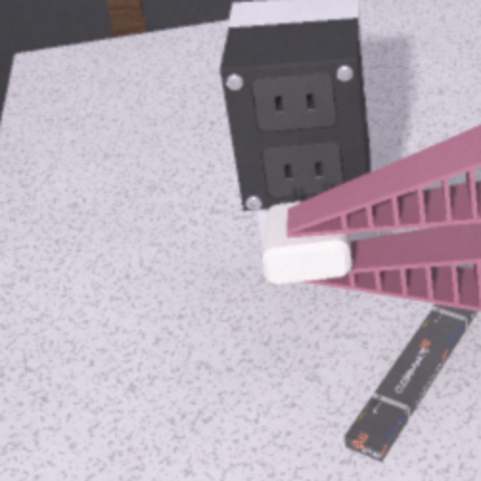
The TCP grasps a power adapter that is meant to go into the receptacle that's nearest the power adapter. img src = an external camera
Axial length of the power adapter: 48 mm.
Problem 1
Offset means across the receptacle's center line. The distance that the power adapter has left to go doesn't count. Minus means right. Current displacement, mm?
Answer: -3.4 mm
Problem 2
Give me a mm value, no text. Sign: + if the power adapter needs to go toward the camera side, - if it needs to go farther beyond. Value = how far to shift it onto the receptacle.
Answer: 1.6
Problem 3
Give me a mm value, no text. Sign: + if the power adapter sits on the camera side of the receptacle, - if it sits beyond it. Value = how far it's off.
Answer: -1.6
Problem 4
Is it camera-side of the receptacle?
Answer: No.
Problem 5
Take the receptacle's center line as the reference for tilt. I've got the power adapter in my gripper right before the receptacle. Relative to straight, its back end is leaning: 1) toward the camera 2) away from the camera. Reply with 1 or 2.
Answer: 1
